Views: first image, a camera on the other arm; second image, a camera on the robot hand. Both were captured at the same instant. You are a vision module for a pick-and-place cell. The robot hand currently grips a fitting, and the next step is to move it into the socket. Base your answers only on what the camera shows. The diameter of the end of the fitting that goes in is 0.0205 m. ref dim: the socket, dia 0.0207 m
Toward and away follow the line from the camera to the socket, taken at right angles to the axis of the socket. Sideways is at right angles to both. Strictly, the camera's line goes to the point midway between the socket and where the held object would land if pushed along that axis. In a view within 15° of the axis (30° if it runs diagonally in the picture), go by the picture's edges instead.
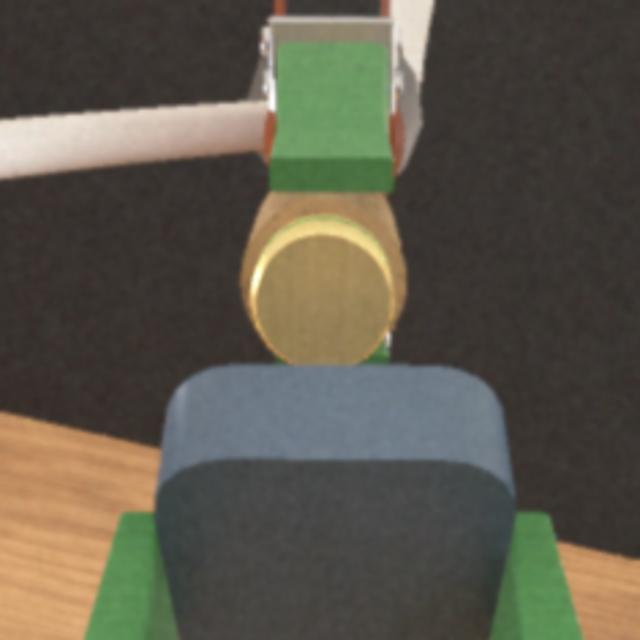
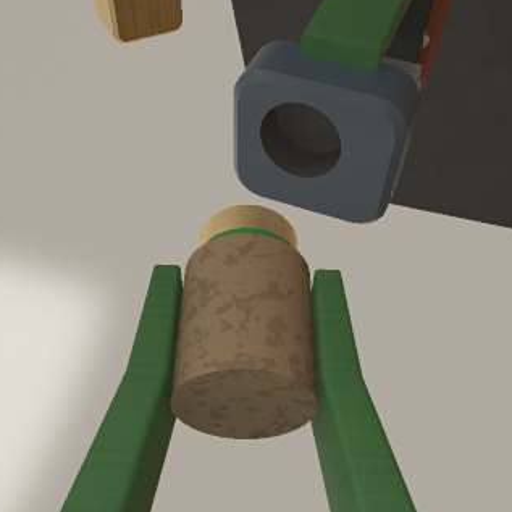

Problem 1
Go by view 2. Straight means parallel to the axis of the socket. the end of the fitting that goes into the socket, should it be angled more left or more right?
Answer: right
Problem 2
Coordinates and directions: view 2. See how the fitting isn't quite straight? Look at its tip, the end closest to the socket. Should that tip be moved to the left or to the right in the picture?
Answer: Right
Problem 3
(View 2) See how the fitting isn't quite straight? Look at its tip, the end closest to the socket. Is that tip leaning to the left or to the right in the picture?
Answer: Left
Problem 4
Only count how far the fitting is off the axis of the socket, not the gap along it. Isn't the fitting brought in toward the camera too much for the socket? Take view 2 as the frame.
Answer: No
